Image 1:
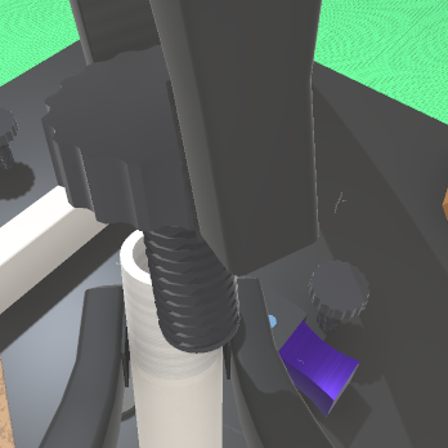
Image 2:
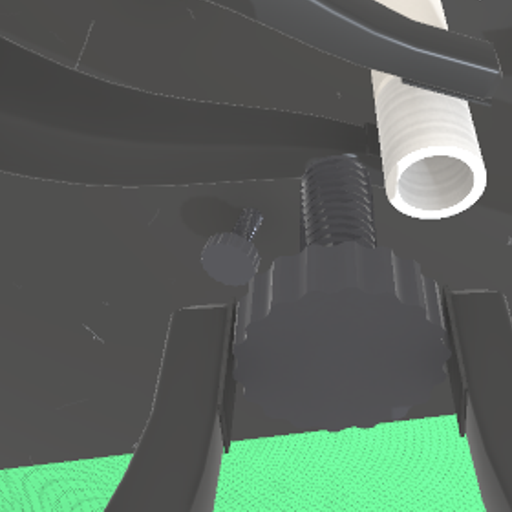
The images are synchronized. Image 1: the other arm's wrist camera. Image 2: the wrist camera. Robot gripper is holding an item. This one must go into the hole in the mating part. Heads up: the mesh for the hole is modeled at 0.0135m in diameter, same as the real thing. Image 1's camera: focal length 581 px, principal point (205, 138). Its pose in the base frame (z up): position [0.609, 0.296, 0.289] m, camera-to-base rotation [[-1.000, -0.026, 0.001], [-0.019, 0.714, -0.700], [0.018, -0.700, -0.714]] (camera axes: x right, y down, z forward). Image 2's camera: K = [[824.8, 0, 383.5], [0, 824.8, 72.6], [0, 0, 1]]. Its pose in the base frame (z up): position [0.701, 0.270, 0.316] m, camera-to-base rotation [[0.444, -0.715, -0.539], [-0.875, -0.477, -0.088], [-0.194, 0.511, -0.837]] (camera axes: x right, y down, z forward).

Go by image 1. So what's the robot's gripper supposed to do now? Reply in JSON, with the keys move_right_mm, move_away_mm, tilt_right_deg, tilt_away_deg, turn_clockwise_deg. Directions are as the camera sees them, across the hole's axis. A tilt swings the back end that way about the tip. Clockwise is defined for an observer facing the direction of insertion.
{"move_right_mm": -4.0, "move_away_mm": 17.0, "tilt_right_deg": 4, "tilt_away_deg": 3, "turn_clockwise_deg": 0}
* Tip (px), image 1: (199, 321)
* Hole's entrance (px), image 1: (171, 250)
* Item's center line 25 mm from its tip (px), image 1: (182, 181)
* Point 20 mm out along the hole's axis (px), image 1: (166, 148)
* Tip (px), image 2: (336, 181)
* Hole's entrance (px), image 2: (436, 183)
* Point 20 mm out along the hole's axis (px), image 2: (453, 276)
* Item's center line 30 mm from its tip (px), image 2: (340, 320)
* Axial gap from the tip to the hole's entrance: 0.6 mm
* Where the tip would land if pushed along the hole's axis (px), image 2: (336, 178)
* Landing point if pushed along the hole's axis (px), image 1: (199, 324)

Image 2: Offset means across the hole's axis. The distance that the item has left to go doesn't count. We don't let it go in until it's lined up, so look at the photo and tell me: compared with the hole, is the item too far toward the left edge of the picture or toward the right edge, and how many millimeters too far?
Toward the left edge, 16.9 mm

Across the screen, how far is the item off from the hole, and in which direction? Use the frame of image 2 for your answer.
16.9 mm to the left
